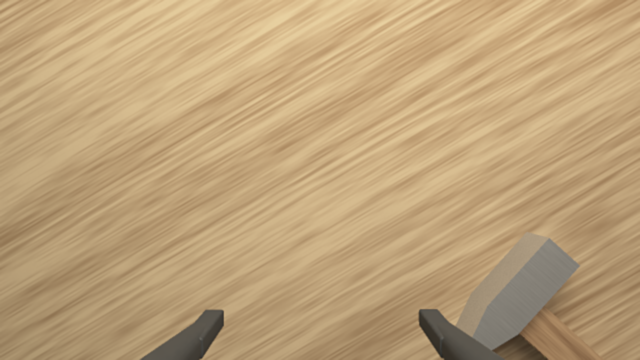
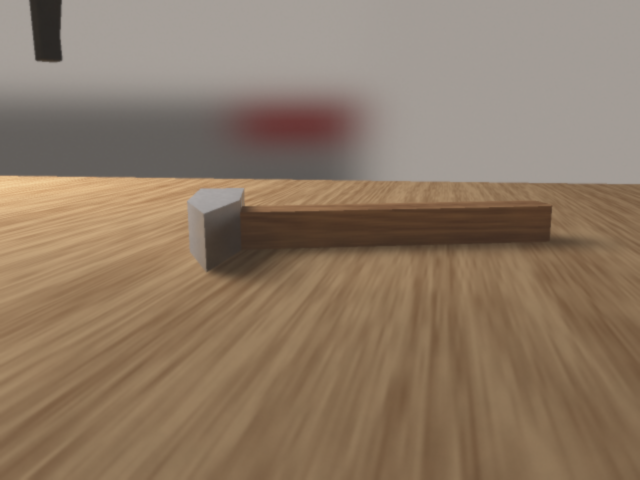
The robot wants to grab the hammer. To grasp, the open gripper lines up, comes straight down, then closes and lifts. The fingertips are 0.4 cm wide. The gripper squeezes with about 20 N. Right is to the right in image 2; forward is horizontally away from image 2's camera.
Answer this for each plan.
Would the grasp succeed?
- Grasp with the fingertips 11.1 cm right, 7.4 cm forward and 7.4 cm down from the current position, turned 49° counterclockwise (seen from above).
Yes.
